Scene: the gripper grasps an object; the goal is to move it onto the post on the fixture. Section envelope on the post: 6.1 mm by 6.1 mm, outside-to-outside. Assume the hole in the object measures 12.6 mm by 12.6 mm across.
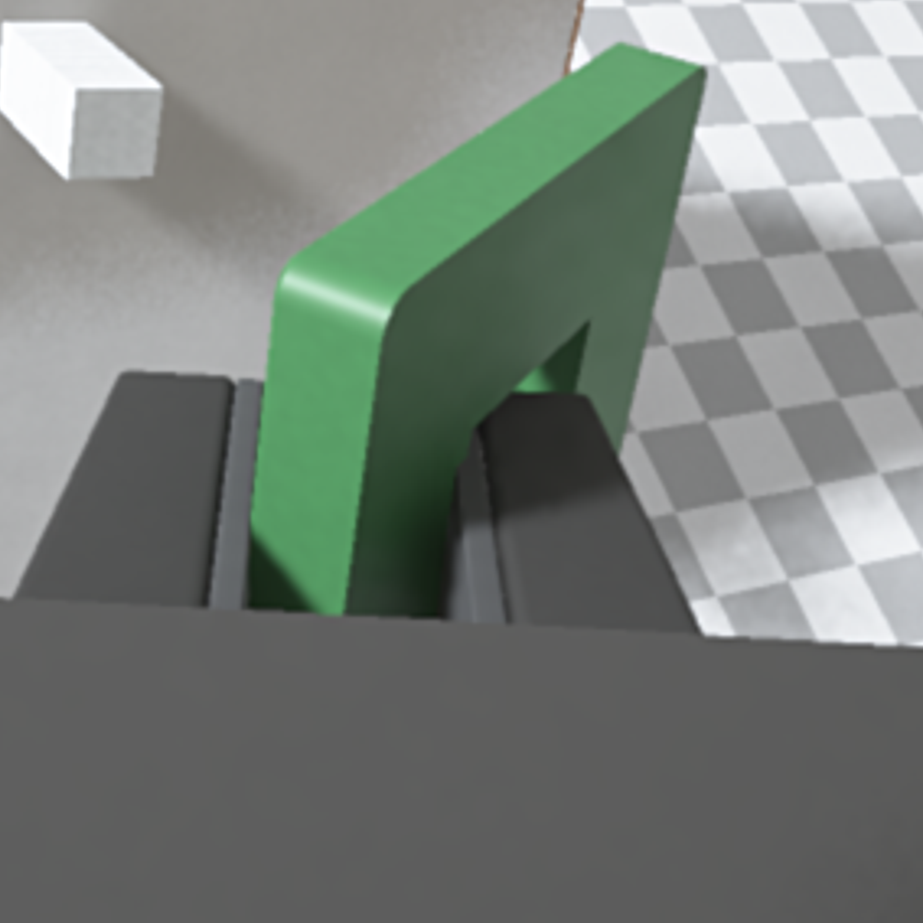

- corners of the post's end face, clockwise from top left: [74, 88], [163, 87], [152, 176], [66, 178]
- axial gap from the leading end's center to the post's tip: 42.0 mm
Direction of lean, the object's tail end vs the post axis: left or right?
right
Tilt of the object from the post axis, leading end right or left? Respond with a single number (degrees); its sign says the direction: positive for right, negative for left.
-33
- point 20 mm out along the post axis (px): [241, 253]
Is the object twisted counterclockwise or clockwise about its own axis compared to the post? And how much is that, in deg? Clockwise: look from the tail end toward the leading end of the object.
6° counterclockwise
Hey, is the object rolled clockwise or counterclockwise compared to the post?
counterclockwise
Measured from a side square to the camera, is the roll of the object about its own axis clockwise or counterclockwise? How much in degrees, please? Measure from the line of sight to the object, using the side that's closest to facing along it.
34° counterclockwise
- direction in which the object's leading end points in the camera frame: [-0.85, -0.35, 0.40]
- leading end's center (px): [424, 451]
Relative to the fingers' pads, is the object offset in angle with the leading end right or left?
left
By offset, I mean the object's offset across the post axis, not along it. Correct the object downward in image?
No
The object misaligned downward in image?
Yes
